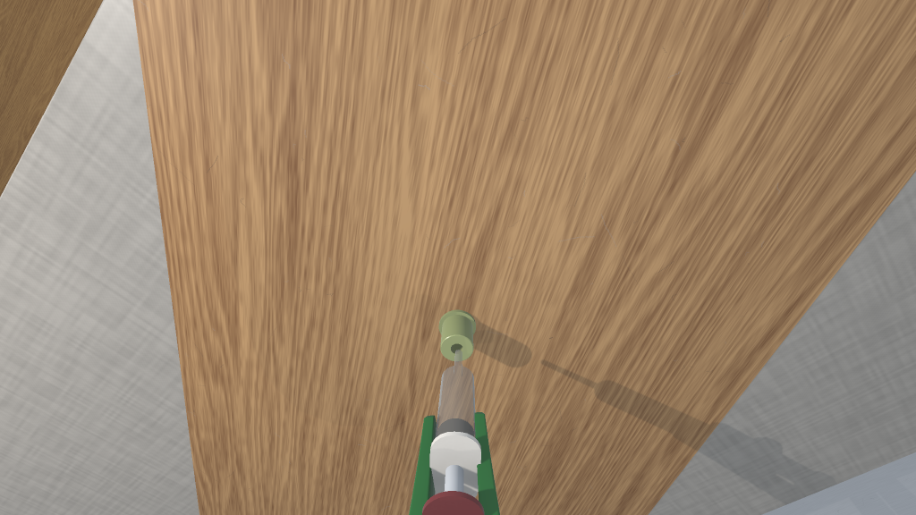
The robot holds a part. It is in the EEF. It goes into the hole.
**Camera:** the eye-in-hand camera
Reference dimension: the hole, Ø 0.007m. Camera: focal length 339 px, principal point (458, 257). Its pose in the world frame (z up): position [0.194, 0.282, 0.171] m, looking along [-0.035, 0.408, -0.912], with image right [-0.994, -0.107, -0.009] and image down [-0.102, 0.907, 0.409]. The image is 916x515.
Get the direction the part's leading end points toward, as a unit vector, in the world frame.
[-0.02, 0.11, -0.99]

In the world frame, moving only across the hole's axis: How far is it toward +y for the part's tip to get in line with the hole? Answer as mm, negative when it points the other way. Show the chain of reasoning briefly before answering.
Move to the right ≈ -0.9 mm, along [-1.00, -0.10, 0.00]
Move away from the viewer ≈ 4.5 mm, along [-0.10, 1.00, 0.00]
y: -0.9 × -0.1 + 4.5 × 1.0 = 4.6 mm
Answer: 4.6

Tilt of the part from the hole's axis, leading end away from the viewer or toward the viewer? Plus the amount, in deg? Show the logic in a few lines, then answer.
If it were straight, the part would be seen about 40° from end-on
It's seen about 33° from end-on
Its tail end leans 40 - 33 = 7° toward the viewer, so its leading end points away from the viewer
Answer: 7° away

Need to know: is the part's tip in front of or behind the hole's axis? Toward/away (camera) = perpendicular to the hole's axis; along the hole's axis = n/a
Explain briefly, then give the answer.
Leading end at (458, 352), hole at (457, 348)
Gap along the axis ≈ 8.5 mm
Pushed straight in, it lands at (458, 342)
Its miss has a component of 6.7 px toward the viewer
Scale that way ≈ 1.48 px/mm
Offset = 6.7 / 1.48 = 4.5 mm
Answer: in front

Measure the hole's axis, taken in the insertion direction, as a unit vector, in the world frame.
[0.00, 0.00, -1.00]

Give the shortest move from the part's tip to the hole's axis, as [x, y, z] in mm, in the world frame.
[0.5, 4.6, 0.0]

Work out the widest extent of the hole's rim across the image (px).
13

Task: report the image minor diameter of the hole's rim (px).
10

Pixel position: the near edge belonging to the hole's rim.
(457, 343)

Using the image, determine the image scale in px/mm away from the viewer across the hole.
1.5

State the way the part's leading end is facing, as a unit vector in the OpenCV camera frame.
[0.02, -0.30, 0.95]

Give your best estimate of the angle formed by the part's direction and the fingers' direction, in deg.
14
